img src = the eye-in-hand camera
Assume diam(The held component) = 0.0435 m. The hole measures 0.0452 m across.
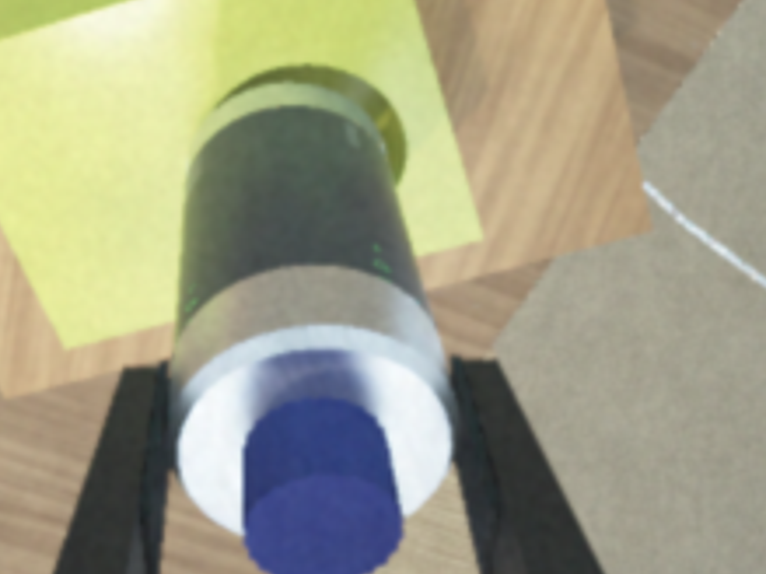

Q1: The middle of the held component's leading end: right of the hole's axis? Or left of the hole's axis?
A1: Left
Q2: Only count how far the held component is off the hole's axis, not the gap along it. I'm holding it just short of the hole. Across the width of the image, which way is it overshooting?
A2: To the left.
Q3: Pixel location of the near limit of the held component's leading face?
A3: [280, 86]
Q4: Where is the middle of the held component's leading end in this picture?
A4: [286, 165]
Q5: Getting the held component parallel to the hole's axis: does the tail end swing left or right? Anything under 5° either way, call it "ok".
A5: ok
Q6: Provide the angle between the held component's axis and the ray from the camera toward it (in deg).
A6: 35°
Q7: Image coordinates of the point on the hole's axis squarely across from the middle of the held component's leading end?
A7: [303, 157]
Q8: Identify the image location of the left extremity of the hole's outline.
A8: [200, 162]
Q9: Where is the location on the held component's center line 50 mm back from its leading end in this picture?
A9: [304, 344]
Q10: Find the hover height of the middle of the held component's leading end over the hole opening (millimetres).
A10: 0.8 mm
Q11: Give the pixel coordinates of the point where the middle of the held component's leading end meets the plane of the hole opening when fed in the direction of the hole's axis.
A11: [286, 163]
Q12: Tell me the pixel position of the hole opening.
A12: [303, 155]
